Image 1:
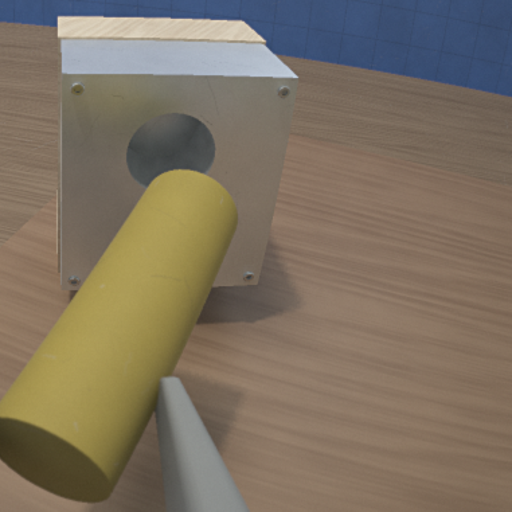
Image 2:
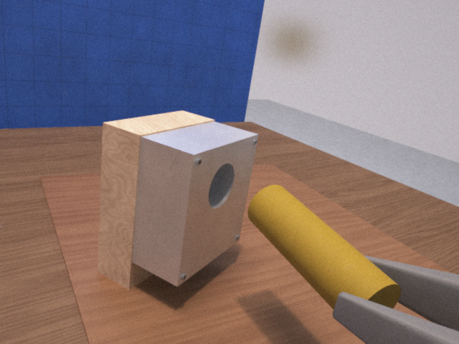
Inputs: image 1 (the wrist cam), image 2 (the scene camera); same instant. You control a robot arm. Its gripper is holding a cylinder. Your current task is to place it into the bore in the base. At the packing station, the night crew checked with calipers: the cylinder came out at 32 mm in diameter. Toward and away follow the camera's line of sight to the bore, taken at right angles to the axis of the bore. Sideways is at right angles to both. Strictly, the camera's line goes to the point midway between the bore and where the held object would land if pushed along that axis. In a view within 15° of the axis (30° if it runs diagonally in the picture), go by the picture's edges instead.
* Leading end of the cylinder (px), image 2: [267, 205]
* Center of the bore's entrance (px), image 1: [171, 154]
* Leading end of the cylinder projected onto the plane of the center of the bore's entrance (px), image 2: [221, 187]
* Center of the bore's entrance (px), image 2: [222, 186]
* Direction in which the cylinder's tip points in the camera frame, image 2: [-0.48, -0.48, 0.74]
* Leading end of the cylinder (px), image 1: [190, 211]

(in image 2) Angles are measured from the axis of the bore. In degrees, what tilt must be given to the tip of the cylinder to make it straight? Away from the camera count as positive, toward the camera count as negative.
-23°

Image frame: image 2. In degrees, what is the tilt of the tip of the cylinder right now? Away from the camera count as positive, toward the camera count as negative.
+23°
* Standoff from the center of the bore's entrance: 37.4 mm
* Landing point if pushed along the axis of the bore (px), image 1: [171, 158]
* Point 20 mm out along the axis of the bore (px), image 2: [245, 194]

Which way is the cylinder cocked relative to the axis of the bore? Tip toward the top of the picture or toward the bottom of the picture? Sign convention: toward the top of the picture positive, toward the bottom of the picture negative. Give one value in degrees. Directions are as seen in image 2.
17

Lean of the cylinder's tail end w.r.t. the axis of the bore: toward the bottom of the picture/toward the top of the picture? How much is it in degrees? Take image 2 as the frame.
17° down
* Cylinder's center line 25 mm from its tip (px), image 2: [289, 226]
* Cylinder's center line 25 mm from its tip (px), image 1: [164, 260]
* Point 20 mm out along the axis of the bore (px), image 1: [181, 181]

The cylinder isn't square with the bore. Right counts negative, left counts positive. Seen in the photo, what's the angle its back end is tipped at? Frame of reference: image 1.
29°

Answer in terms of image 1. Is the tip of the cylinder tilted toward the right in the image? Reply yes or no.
yes
